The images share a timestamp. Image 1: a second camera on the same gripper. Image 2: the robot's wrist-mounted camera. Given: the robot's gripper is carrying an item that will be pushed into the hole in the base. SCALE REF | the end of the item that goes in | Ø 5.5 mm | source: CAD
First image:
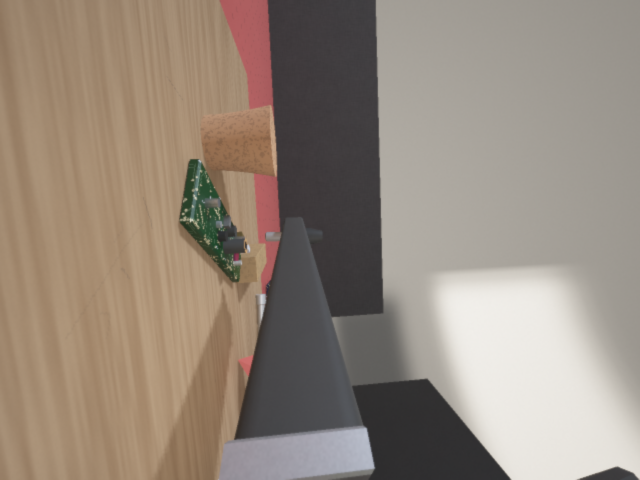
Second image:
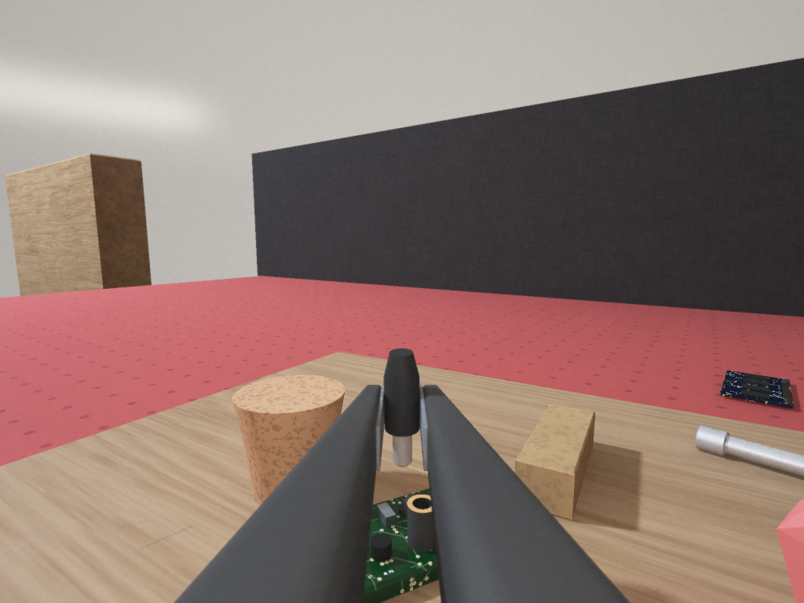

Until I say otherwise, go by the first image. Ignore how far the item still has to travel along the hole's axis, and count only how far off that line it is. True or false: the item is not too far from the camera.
True

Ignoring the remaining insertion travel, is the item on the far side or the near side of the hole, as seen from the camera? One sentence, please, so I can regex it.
It is on the near side.

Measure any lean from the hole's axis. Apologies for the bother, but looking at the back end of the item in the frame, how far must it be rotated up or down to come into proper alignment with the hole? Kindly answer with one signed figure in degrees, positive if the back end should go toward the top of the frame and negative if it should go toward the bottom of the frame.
+2°

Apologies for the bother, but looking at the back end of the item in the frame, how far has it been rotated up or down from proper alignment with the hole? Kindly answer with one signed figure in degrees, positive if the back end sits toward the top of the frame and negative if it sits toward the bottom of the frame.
-2°

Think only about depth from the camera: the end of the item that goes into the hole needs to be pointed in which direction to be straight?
Toward the camera

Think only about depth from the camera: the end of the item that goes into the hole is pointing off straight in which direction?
Away from the camera

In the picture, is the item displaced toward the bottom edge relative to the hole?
No
